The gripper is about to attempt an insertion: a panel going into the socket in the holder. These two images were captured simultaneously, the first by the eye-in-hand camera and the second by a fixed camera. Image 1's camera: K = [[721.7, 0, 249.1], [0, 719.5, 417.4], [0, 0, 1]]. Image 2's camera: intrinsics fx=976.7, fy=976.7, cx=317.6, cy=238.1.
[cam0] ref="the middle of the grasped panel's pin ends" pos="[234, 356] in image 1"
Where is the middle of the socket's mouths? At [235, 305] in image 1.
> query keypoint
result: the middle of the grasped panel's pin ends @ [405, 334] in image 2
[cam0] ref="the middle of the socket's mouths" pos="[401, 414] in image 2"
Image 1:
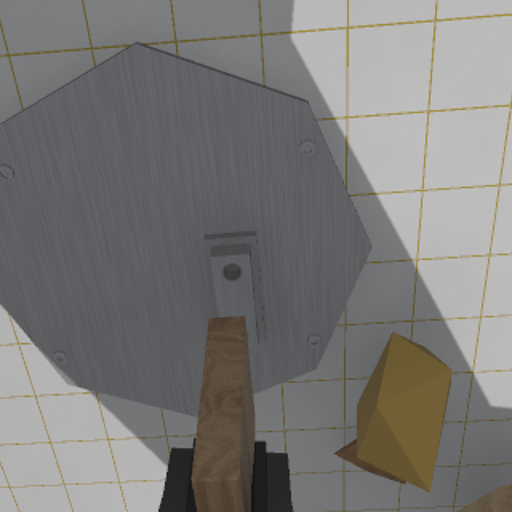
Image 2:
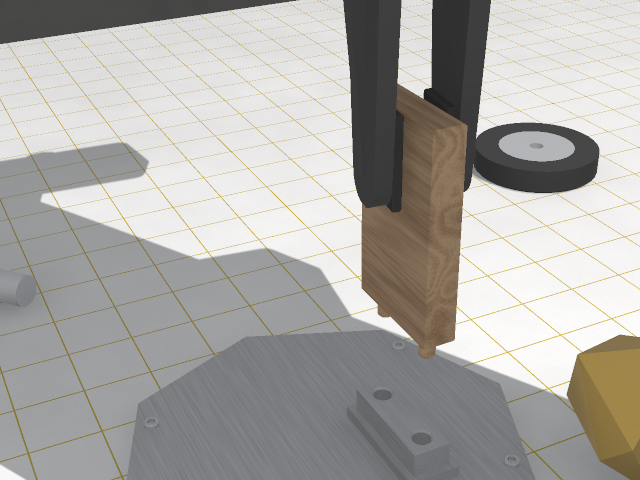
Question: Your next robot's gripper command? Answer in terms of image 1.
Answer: It's lined up and straight, so slide it straight in.
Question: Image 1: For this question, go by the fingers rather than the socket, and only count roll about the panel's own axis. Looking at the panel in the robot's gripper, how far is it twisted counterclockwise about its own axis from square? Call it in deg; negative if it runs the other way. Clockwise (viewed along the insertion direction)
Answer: 8
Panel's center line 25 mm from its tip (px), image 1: [231, 416]
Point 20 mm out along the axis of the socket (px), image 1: [233, 343]
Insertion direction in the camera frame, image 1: [0.01, -0.62, 0.78]
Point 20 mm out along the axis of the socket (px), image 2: [403, 354]
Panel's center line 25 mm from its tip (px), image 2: [407, 249]
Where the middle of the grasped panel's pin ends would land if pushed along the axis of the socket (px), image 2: [402, 414]
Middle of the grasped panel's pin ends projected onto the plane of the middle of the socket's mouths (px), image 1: [236, 306]
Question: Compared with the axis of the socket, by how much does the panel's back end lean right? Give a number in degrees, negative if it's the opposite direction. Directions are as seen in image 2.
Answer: 0
